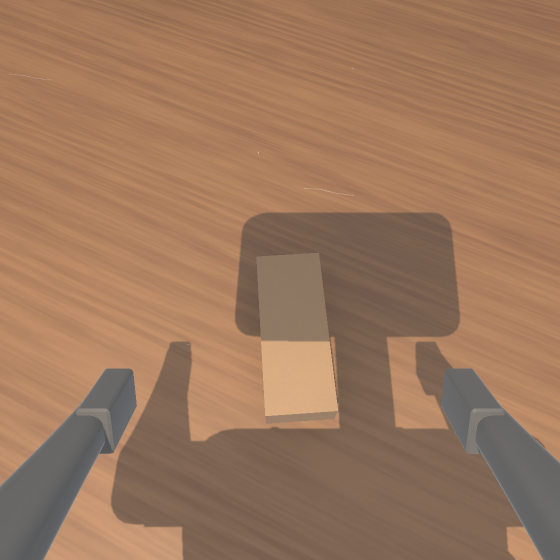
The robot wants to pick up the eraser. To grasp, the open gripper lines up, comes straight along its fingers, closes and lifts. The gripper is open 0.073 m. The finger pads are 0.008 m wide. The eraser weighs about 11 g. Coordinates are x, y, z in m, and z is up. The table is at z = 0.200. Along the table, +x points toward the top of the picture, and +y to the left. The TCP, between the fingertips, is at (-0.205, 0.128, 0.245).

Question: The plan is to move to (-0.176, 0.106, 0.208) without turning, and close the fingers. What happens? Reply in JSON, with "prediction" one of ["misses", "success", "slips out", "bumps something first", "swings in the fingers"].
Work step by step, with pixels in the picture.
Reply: Open fingertips: (244, 329) and (464, 329)
Their height above the table: 0.008 m
Way in: clear.
The fingers overlap it by 0.009 m from their tips.
Width at the pads: 0.021 m
Once gripped, the pads press on it head-on.
Weight: about 11 g
Center of mass: (293, 334)
The pads can hold that.
Answer: {"prediction": "success"}

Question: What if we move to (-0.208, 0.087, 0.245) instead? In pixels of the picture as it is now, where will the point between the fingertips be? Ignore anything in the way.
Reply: (463, 397)

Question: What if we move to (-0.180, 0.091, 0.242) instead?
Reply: (427, 298)

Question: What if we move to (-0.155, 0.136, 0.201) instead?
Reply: (263, 282)

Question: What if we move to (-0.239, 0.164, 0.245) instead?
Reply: (116, 549)
